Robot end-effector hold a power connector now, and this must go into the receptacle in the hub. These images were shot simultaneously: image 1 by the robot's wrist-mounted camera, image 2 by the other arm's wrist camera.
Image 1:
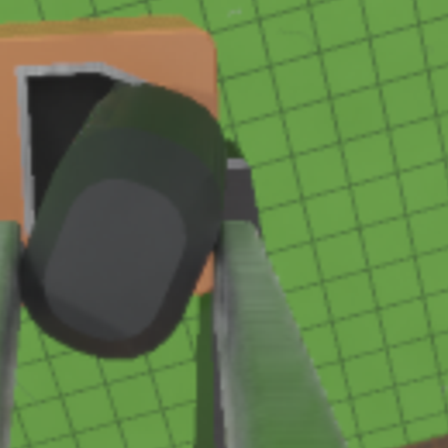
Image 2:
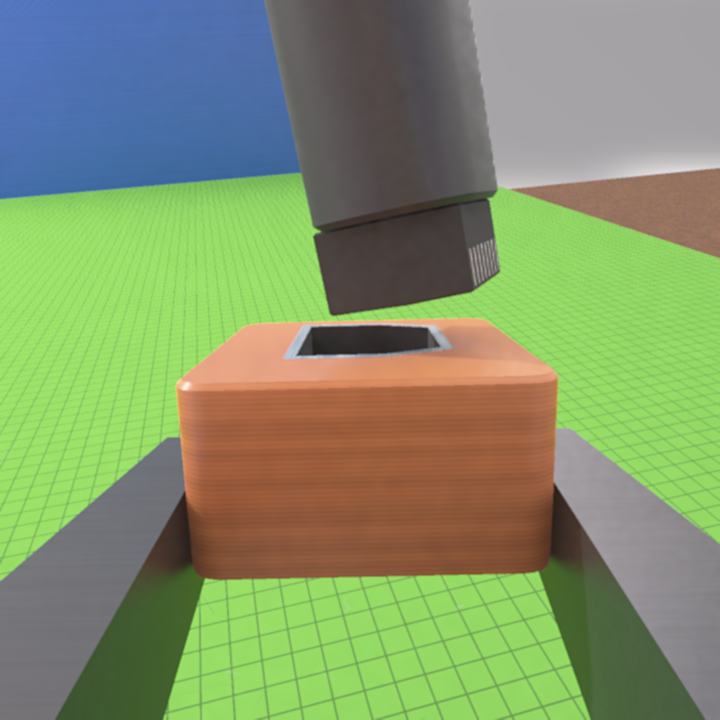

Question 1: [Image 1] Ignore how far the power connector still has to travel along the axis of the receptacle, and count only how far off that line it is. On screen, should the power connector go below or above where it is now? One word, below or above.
above

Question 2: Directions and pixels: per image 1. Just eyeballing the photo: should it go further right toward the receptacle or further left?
It should go further left.

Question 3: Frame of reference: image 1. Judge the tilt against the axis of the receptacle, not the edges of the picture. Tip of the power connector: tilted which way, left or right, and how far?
10° to the right

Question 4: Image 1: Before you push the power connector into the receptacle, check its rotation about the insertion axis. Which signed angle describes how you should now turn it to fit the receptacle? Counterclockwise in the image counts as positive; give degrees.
+24°

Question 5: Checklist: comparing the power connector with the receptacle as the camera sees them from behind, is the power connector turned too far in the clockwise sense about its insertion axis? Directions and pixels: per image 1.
Yes

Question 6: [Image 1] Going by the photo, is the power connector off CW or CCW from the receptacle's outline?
It's off 24° CW.
